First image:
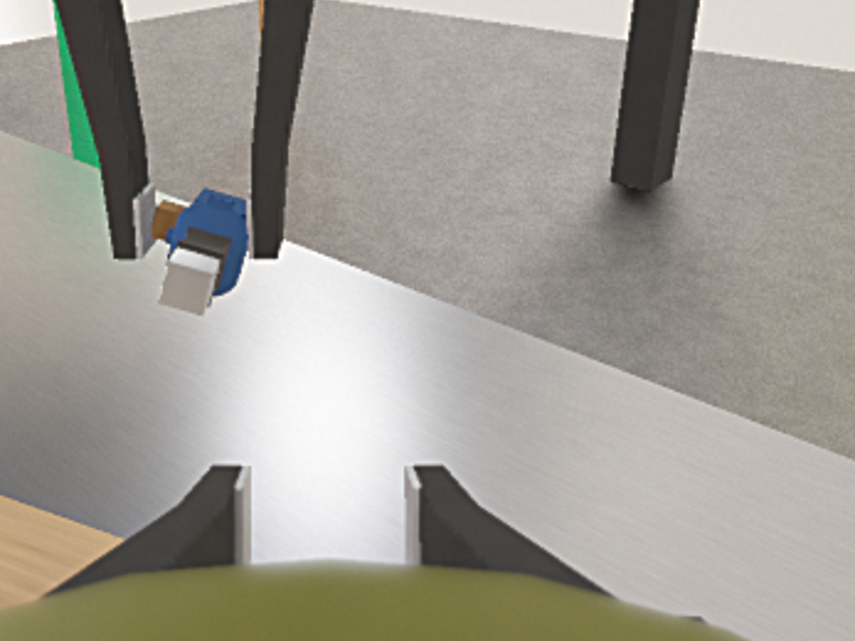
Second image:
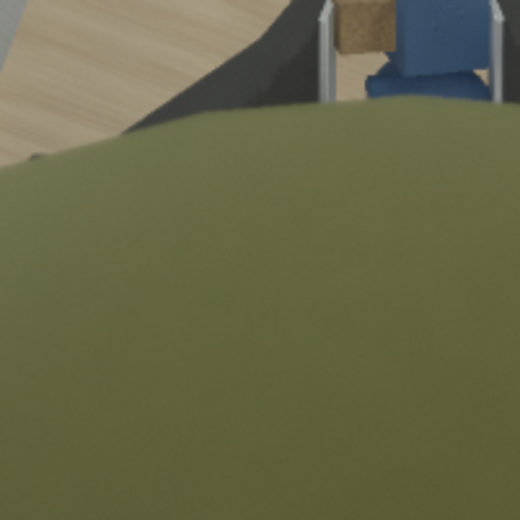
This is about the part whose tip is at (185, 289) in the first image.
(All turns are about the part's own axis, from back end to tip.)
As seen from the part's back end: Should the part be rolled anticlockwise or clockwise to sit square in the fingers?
Clockwise
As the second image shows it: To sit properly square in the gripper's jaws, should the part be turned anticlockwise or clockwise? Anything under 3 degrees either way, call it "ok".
Clockwise
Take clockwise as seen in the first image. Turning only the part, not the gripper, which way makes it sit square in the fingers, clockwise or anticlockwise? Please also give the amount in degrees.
Anticlockwise, 16.4 degrees
